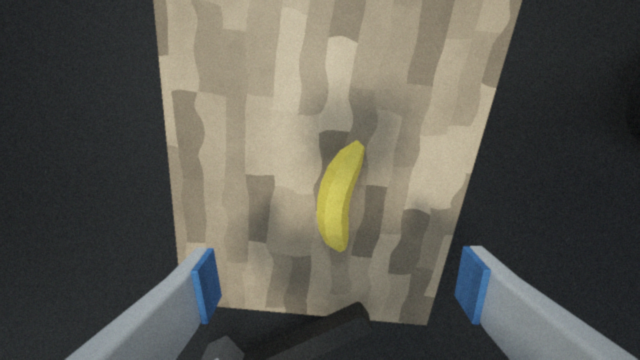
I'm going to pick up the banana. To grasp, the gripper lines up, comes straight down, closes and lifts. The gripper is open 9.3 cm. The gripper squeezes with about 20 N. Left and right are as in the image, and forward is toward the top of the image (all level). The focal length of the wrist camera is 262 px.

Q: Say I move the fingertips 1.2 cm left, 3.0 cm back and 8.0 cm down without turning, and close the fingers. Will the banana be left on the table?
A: Yes.
